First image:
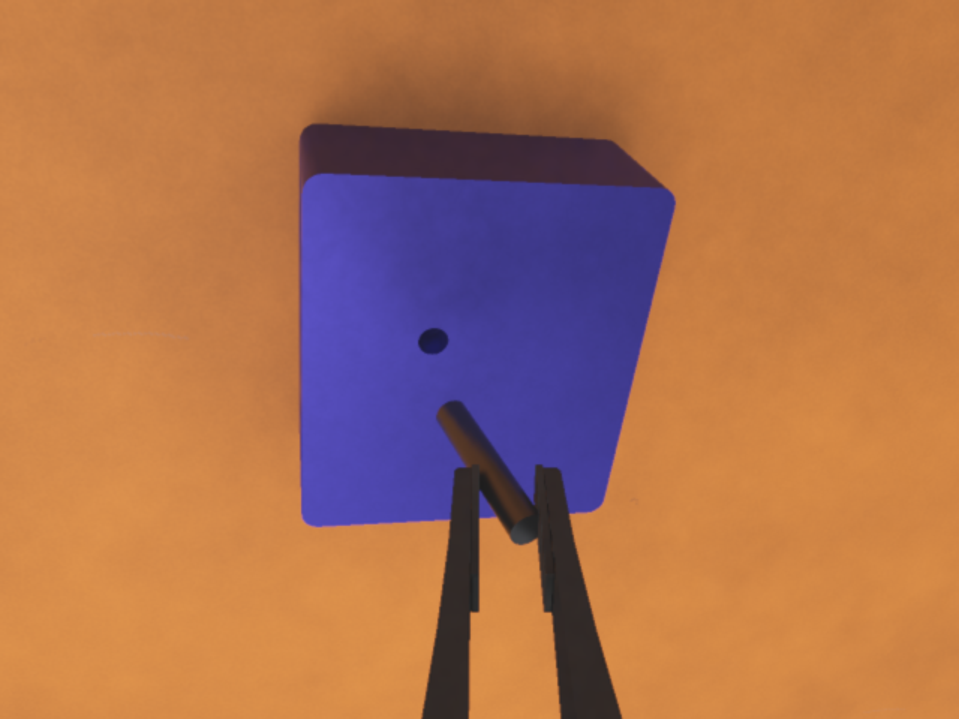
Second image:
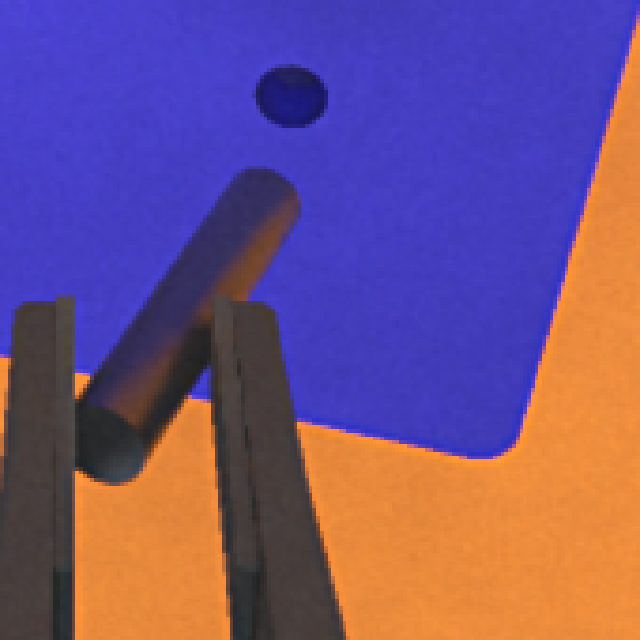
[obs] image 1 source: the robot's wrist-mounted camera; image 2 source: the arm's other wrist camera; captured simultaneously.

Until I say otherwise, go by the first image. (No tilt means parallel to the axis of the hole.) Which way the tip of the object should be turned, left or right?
It should be turned to the right.
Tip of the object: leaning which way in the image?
Left
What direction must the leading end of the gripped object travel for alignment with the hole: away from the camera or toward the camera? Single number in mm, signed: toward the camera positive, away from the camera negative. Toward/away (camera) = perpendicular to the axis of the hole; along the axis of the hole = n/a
+2.6
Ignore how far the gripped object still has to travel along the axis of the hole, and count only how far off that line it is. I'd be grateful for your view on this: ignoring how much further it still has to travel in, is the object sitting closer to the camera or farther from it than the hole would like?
farther
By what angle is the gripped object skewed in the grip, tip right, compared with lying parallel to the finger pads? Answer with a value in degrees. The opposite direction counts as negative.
-23
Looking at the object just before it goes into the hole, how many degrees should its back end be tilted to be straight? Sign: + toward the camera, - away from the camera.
+4°
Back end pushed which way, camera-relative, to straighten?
Toward the camera.
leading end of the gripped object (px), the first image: (451, 413)
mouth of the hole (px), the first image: (433, 341)
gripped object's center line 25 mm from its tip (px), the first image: (516, 513)
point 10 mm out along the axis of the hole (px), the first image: (442, 370)
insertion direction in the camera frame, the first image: [-0.20, -0.52, 0.83]
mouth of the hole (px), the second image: (291, 97)
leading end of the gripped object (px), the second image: (263, 202)
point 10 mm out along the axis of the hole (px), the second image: (276, 165)
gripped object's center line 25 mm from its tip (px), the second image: (124, 410)
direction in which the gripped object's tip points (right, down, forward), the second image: [0.39, -0.41, 0.82]
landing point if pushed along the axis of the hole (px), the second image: (293, 66)
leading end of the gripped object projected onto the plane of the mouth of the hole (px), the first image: (433, 354)
